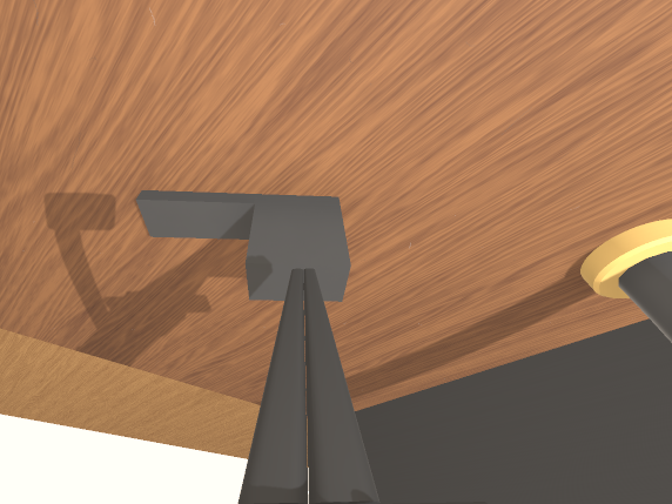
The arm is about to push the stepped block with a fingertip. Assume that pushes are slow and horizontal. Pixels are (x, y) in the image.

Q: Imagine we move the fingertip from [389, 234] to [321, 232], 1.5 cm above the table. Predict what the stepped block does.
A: It slides along with almost no turn.
